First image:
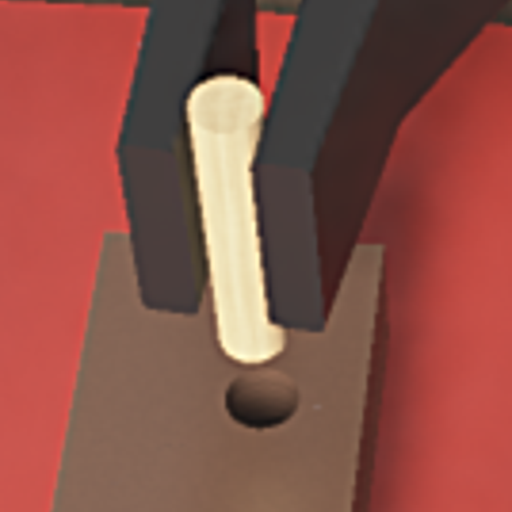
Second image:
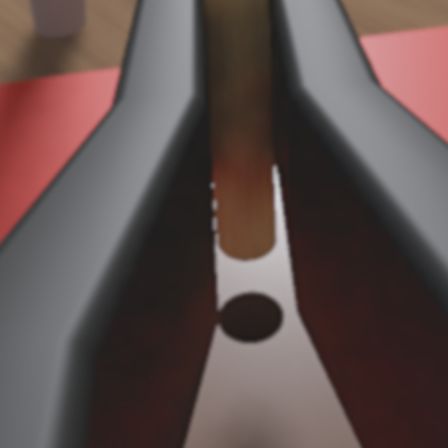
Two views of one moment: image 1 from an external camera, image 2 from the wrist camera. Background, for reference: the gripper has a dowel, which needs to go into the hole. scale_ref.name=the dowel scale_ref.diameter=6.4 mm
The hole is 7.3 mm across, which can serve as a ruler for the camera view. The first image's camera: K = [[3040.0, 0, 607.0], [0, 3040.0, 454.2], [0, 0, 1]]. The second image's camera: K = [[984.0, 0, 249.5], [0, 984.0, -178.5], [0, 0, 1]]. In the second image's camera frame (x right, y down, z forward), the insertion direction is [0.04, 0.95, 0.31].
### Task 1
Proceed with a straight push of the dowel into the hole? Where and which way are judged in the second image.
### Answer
Yes. It's lined up and straight, so push it straight in.
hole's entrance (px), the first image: [262, 398]
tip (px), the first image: [254, 334]
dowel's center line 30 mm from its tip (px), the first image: [227, 121]
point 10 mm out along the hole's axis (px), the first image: [254, 335]
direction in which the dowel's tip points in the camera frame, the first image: [-0.02, 0.58, 0.81]
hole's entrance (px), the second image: [250, 316]
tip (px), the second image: [247, 239]
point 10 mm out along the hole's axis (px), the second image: [247, 241]
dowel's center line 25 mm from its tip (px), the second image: [237, 28]
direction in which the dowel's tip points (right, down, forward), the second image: [0.04, 0.95, 0.31]
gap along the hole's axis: 10.2 mm
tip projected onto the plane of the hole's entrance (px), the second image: [250, 316]
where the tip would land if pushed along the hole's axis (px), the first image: [262, 398]
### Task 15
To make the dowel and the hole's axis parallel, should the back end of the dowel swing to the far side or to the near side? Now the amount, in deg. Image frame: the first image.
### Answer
0.0°
